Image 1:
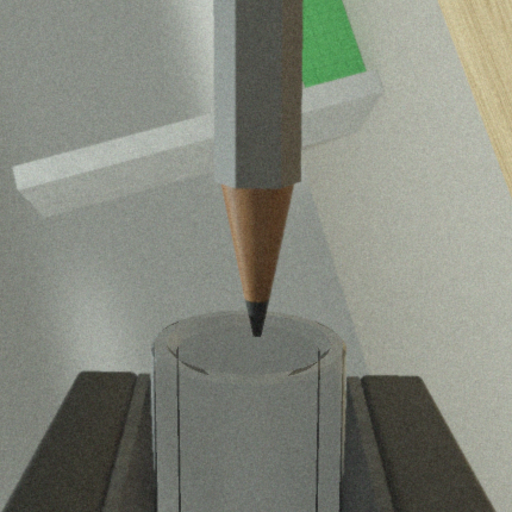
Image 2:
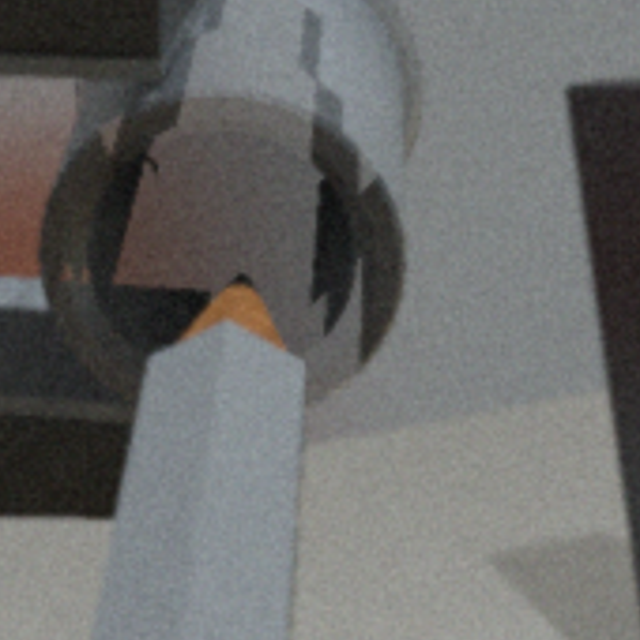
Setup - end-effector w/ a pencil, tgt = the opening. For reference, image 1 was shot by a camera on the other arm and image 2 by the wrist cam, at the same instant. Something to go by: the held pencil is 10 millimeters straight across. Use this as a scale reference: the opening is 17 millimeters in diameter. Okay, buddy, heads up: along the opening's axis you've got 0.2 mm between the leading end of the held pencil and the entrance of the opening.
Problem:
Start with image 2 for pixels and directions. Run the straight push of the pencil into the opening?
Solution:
Yes. It's lined up and straight, so guide it straight in.
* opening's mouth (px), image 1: (248, 341)
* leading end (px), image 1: (257, 335)
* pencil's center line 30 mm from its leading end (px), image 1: (257, 83)
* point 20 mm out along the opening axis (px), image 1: (248, 174)
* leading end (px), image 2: (242, 280)
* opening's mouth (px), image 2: (219, 263)
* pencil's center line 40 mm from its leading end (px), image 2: (203, 577)
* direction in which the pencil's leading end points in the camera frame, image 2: [0.20, -0.33, 0.92]
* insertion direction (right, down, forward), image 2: [0.20, -0.33, 0.92]
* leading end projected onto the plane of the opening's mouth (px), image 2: (243, 280)
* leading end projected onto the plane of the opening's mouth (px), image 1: (257, 336)
